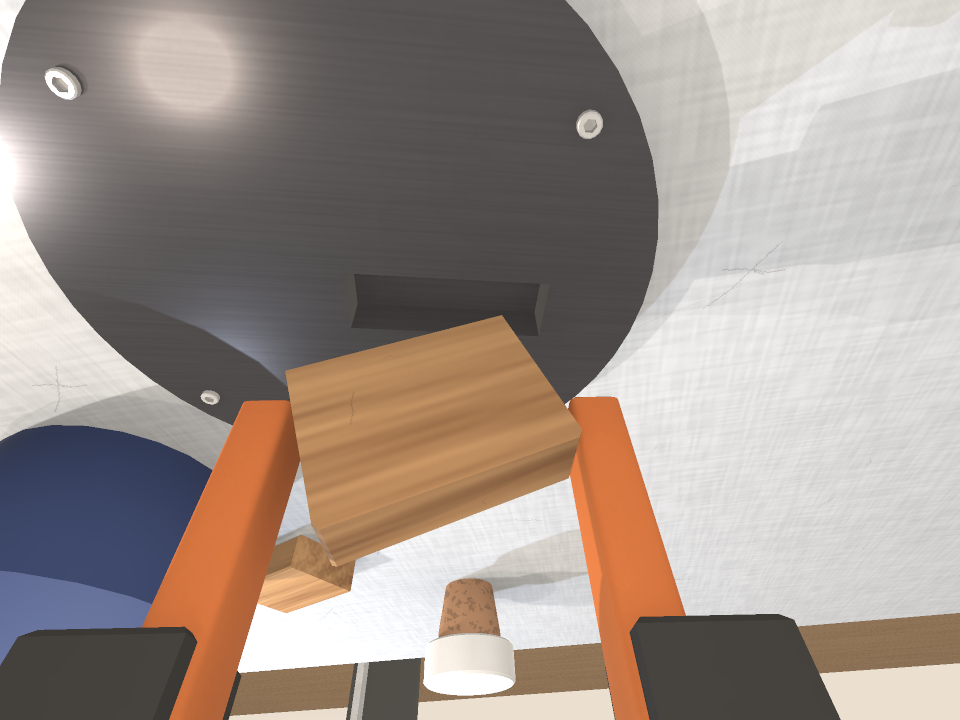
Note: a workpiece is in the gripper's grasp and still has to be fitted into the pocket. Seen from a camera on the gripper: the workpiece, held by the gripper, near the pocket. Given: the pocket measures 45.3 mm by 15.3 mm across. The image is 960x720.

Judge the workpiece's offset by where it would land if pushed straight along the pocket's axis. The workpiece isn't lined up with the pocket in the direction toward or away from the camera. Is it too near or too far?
Too far
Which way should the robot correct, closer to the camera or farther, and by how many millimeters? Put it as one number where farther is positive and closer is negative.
-5 mm
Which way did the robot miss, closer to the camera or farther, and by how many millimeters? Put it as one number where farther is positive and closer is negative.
+5 mm
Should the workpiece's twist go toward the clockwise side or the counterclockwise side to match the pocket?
clockwise
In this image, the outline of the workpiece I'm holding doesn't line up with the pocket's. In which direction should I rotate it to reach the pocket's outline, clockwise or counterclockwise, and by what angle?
Clockwise, 3.9°.
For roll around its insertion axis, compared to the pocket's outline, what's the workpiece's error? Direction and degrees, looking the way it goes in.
Counterclockwise 3.9°
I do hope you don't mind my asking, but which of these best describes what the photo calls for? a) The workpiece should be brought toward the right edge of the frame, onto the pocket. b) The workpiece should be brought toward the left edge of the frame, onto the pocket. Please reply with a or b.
a
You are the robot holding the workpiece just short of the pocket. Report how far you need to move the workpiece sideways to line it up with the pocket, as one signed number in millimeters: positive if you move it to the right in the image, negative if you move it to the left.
+8 mm
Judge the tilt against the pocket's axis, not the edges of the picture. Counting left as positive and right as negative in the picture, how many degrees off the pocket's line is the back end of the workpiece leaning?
-21.2°
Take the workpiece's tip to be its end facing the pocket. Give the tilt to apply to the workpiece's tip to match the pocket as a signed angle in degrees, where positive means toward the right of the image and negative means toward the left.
+21.2°
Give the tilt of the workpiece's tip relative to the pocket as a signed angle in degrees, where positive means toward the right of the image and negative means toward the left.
-21.2°
